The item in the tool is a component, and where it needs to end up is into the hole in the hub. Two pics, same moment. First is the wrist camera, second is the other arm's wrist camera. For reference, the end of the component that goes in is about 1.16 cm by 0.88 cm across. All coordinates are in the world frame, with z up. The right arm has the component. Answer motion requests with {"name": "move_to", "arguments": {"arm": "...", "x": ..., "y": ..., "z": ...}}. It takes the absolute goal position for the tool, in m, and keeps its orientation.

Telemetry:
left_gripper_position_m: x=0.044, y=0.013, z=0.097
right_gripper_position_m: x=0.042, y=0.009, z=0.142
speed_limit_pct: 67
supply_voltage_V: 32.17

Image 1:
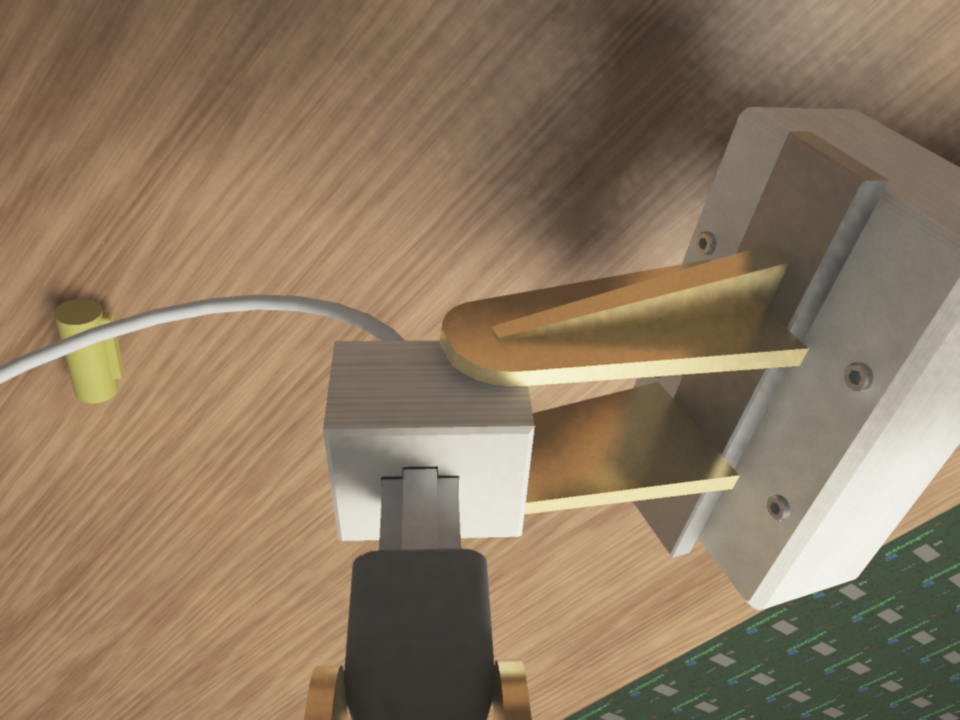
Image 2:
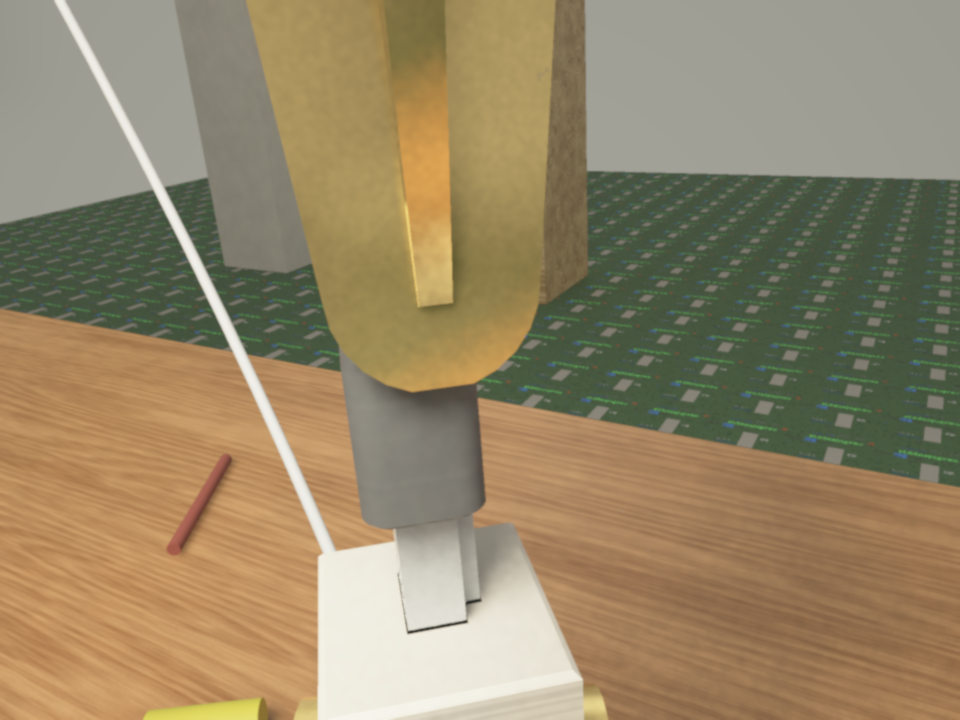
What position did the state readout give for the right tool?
x=0.042, y=0.009, z=0.142
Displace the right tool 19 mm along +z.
{"name": "move_to", "arguments": {"arm": "right", "x": 0.042, "y": 0.009, "z": 0.161}}
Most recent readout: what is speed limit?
67%
